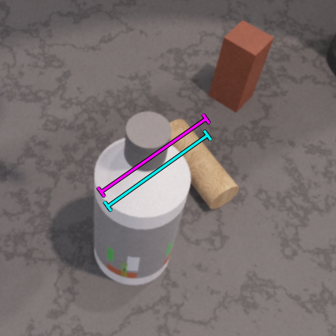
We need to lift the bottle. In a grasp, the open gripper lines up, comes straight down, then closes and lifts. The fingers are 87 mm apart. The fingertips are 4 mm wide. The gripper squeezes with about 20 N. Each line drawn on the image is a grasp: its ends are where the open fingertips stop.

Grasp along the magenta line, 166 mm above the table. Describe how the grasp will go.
A finger catches its edge, and pushes it aside.
